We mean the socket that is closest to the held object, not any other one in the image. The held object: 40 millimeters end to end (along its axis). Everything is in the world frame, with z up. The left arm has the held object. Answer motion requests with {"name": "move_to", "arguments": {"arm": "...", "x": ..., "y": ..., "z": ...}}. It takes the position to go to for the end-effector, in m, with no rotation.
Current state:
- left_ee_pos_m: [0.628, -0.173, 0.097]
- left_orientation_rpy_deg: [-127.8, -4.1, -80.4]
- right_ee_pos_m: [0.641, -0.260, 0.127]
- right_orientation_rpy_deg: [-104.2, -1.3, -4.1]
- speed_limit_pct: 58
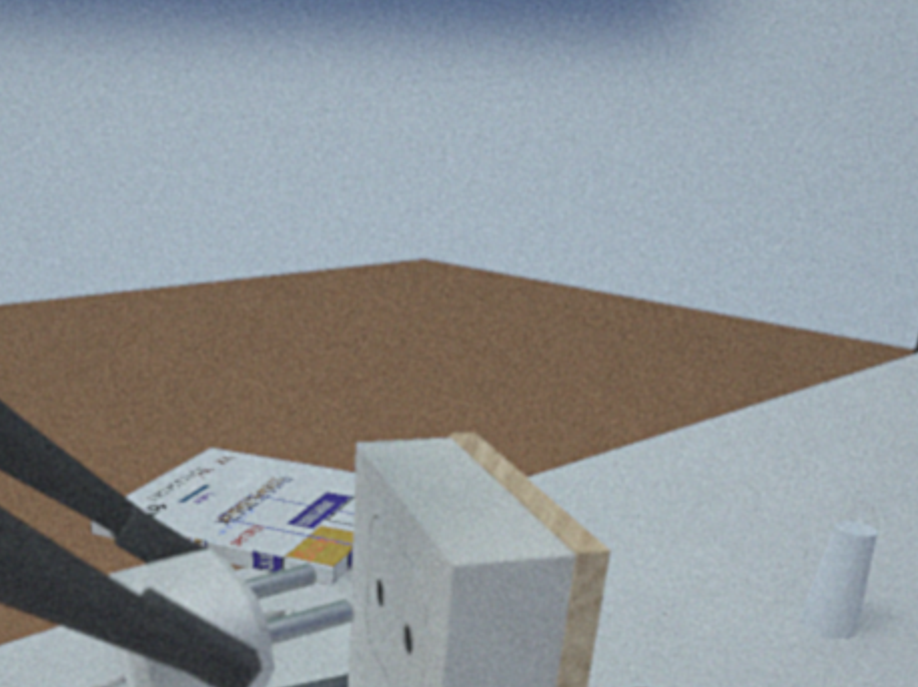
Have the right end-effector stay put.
{"name": "move_to", "arguments": {"arm": "right", "x": 0.641, "y": -0.260, "z": 0.127}}
